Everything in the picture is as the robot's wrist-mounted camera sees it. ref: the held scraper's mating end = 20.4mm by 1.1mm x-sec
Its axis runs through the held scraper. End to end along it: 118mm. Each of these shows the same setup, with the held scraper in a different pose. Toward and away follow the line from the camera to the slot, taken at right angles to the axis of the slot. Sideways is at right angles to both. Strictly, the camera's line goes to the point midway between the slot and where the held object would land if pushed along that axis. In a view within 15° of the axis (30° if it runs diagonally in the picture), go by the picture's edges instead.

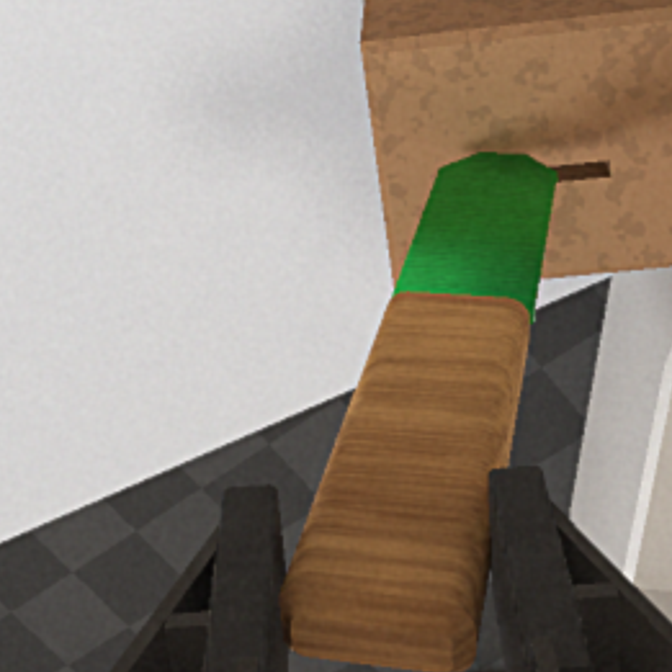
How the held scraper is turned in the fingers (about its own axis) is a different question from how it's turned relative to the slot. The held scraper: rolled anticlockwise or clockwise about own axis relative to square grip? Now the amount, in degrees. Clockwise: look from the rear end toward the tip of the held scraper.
1.0 degrees clockwise
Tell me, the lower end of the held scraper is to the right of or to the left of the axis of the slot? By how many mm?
7.0 mm left
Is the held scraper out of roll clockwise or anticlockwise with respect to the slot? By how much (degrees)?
4.7 degrees clockwise
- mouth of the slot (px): (547, 175)
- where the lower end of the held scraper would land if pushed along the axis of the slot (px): (502, 152)
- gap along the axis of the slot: 0.9 mm

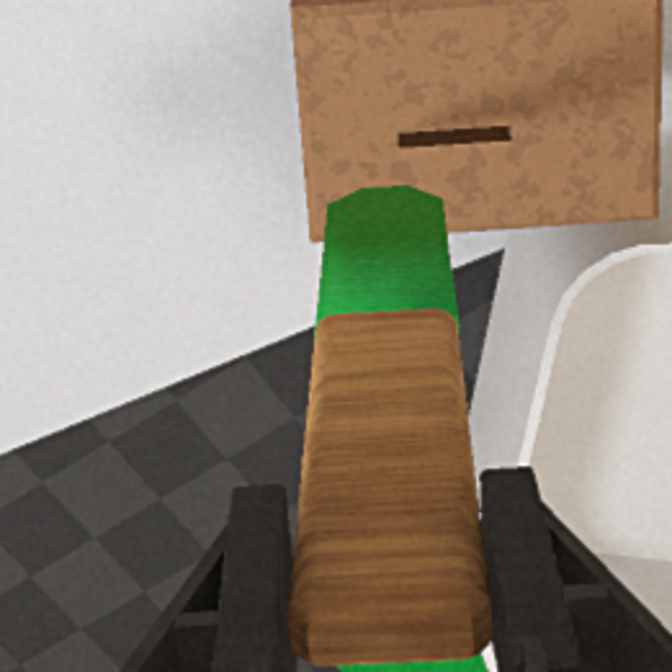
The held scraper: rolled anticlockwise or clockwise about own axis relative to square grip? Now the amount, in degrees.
0.1 degrees clockwise
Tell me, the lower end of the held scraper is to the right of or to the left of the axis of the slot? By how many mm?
14.8 mm left
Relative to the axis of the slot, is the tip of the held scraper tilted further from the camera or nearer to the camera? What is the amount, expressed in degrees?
3.0 degrees further
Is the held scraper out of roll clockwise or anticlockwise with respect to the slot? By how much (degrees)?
0.2 degrees anticlockwise
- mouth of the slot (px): (454, 137)
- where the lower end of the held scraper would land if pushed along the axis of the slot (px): (379, 141)
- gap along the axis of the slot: 22.4 mm

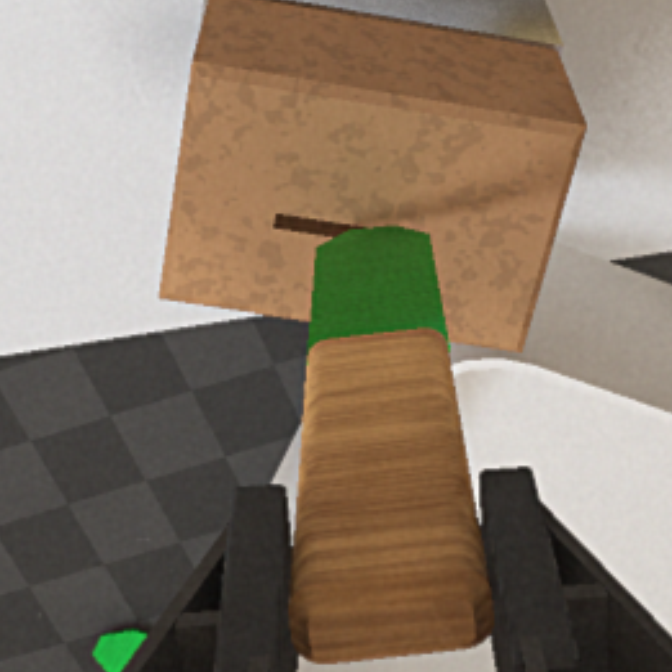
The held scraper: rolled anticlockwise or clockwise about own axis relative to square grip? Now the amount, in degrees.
3.0 degrees anticlockwise
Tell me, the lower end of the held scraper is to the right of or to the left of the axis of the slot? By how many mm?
7.0 mm right
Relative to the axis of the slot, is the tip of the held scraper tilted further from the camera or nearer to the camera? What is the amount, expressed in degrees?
11.4 degrees further
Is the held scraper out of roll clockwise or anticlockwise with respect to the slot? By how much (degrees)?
17.4 degrees anticlockwise
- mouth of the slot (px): (334, 230)
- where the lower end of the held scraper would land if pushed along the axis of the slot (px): (372, 222)
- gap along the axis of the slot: 2.3 mm

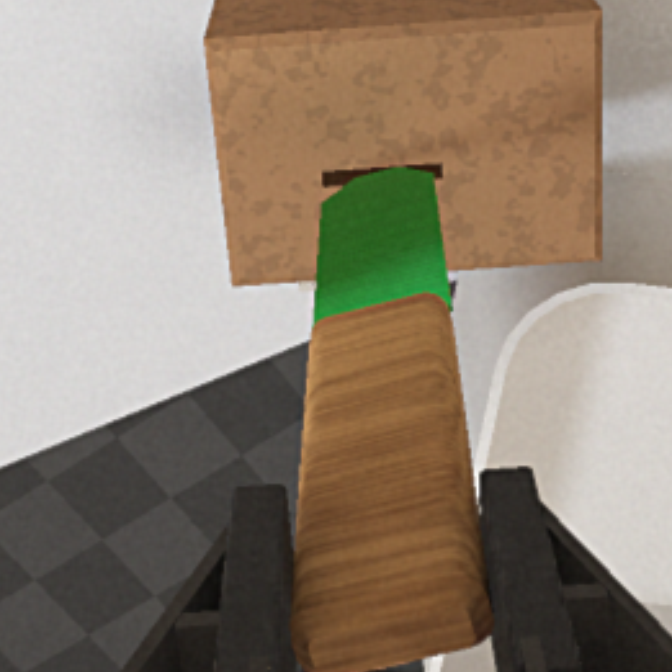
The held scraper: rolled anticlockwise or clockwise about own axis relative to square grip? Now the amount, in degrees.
12.3 degrees anticlockwise
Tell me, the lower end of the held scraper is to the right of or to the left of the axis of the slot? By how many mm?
0.9 mm left
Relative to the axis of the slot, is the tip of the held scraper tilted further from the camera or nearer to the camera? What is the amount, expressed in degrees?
1.3 degrees further
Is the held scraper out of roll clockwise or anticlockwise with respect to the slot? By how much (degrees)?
12.3 degrees anticlockwise
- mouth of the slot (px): (382, 175)
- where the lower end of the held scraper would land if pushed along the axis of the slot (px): (376, 162)
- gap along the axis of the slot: 5.4 mm

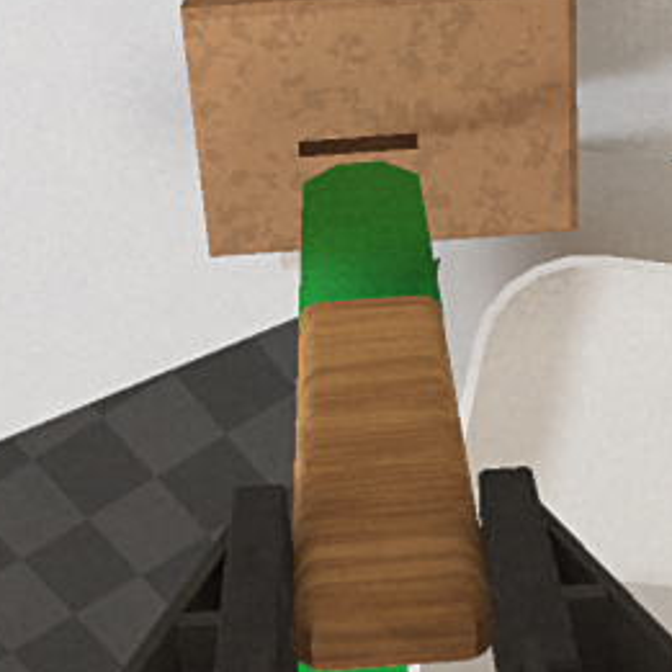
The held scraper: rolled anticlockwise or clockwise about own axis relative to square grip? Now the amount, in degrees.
0.0 degrees
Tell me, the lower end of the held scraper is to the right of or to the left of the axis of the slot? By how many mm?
0.0 mm
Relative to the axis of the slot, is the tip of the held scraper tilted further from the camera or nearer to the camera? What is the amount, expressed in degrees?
0.0 degrees
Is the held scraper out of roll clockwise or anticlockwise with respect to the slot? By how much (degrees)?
0.0 degrees
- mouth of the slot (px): (358, 145)
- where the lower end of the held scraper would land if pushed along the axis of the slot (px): (358, 145)
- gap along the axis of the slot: 8.9 mm

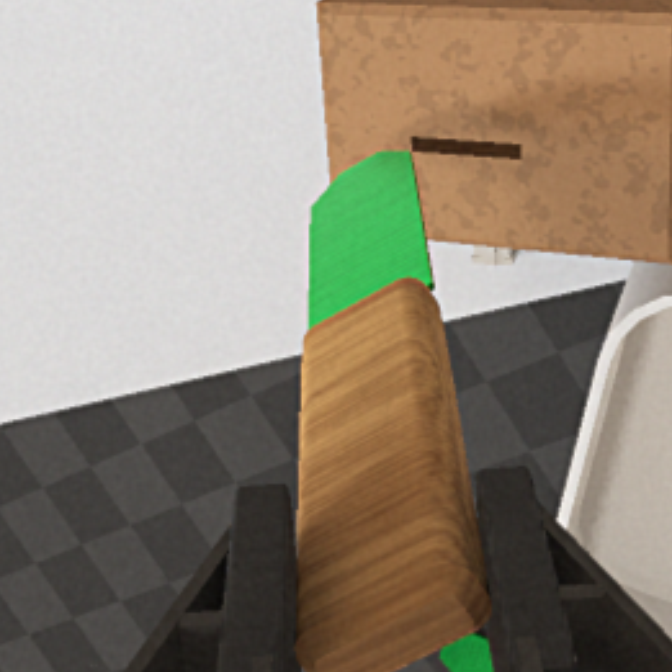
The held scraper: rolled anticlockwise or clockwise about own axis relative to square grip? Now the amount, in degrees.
27.6 degrees anticlockwise
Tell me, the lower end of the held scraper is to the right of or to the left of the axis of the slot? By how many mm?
12.3 mm left
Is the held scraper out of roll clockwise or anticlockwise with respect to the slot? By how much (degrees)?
27.6 degrees anticlockwise
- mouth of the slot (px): (465, 148)
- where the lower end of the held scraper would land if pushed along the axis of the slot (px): (406, 113)
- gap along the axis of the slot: 27.3 mm

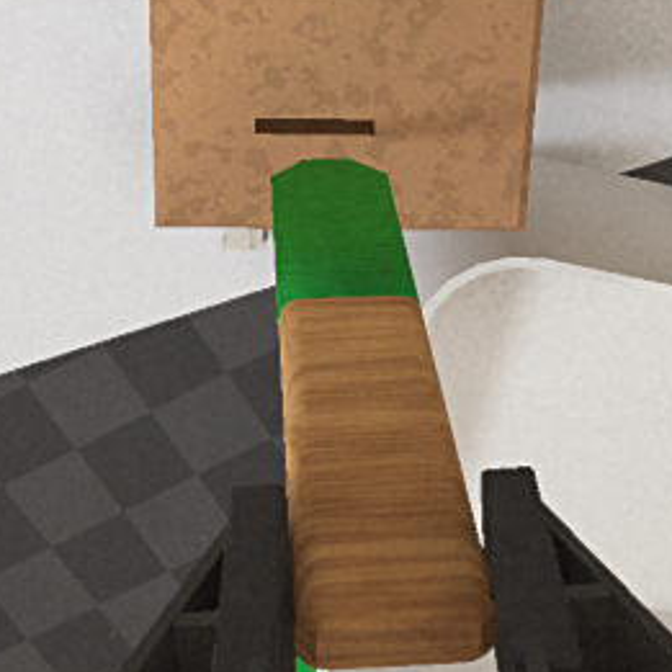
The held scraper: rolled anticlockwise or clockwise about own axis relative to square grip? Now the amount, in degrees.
4.4 degrees clockwise
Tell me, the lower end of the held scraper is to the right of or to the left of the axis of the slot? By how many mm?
1.9 mm right
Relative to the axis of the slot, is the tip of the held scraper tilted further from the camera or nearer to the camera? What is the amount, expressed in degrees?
0.4 degrees nearer
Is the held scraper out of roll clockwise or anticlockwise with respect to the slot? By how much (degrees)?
1.1 degrees anticlockwise
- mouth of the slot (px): (315, 126)
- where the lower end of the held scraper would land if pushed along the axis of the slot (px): (325, 139)
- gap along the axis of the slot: 10.0 mm

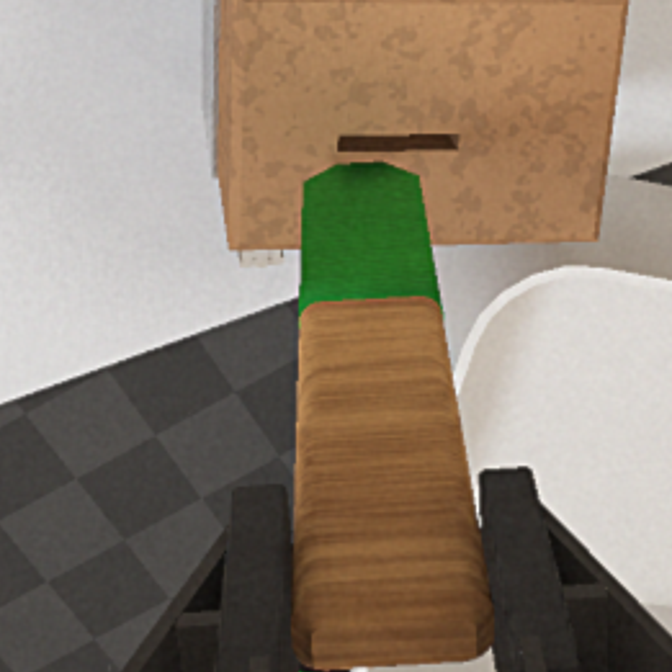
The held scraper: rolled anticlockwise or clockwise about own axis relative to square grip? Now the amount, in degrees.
1.0 degrees clockwise
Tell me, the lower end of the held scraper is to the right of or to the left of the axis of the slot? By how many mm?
8.0 mm left
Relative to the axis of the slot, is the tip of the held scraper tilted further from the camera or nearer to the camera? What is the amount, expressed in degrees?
3.3 degrees further
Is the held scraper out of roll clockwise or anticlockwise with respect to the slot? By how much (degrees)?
5.8 degrees anticlockwise
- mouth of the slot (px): (398, 143)
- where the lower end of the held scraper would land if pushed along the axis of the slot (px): (357, 158)
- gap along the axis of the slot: 2.3 mm
